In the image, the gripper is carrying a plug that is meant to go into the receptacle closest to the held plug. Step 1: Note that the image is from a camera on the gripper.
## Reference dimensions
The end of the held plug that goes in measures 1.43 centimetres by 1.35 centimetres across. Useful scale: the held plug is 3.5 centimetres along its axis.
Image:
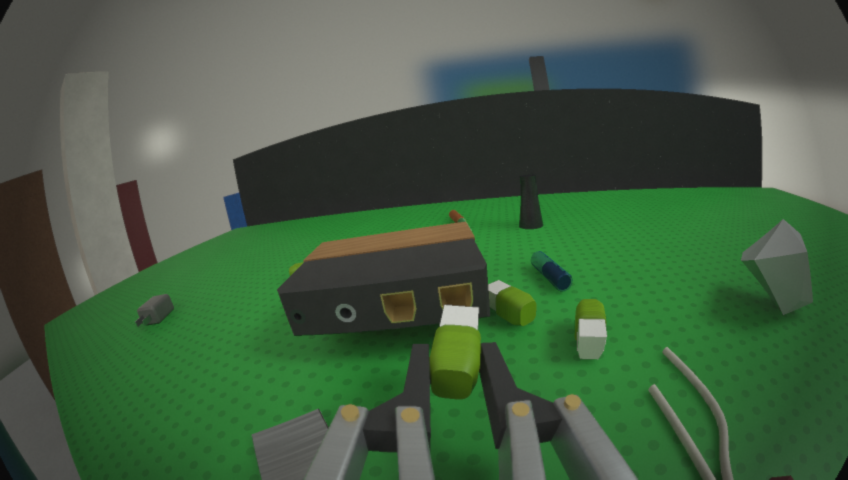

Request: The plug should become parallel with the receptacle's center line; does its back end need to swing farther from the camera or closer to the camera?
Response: closer

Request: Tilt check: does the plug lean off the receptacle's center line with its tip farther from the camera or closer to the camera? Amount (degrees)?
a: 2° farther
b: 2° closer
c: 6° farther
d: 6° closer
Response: b
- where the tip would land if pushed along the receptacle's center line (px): (456, 300)
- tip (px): (460, 320)
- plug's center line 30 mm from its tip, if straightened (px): (469, 369)
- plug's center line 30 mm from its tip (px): (453, 373)
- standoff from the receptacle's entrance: 17.2 mm

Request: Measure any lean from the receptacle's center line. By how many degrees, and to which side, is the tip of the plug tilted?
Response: 11° to the right

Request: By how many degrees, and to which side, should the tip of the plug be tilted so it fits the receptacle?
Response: 11° to the left
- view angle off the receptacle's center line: 29°
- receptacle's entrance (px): (456, 300)
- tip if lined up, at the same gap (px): (460, 320)
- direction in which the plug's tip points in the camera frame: [0.18, -0.35, 0.92]
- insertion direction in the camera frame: [0.01, -0.29, 0.96]

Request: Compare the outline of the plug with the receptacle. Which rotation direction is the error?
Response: Clockwise

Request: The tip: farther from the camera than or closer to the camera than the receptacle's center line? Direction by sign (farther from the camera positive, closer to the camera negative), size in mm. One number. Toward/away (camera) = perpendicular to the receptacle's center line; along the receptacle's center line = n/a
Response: 0.1
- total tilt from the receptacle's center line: 11°
